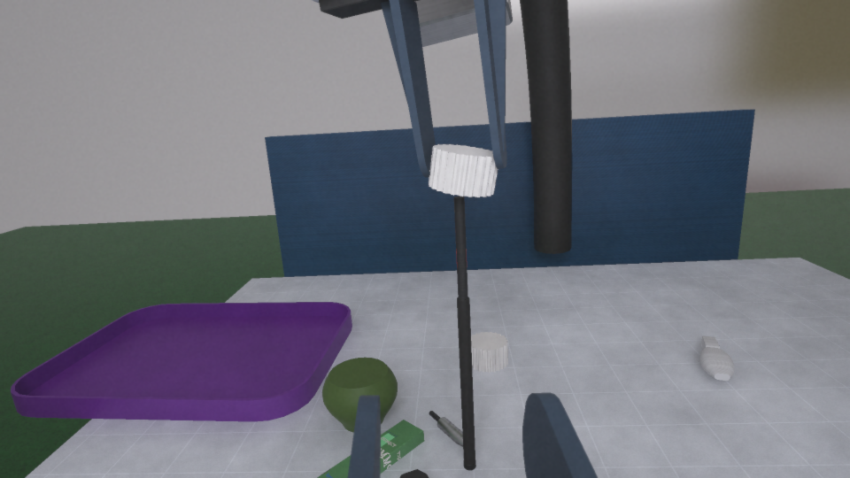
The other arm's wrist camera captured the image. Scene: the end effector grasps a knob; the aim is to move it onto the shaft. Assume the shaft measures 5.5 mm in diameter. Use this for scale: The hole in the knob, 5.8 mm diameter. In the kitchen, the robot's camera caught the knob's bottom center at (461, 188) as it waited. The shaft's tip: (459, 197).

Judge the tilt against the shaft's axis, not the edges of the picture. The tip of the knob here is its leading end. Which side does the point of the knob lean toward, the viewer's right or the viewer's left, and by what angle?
The viewer's left, 10°
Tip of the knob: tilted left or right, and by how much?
Left by 10°
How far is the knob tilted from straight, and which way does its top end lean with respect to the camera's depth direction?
3 degrees, top end toward the camera
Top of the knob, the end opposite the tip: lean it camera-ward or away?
Away
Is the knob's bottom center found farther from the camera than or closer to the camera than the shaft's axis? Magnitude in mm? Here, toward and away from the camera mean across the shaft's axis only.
Can't tell exactly from this view: somewhere between 5 mm closer and 7 mm farther. I'd look again from closer, or from another side.
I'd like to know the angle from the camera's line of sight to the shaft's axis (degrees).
79 deg
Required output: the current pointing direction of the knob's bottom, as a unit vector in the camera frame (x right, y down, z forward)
[-0.11, 0.94, 0.32]
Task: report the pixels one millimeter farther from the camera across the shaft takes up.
0.4
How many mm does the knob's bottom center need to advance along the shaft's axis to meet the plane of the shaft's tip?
4 mm
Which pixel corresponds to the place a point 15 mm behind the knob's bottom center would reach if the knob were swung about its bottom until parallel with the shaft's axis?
(459, 159)
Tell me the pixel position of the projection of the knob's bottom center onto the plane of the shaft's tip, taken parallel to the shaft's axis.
(461, 196)
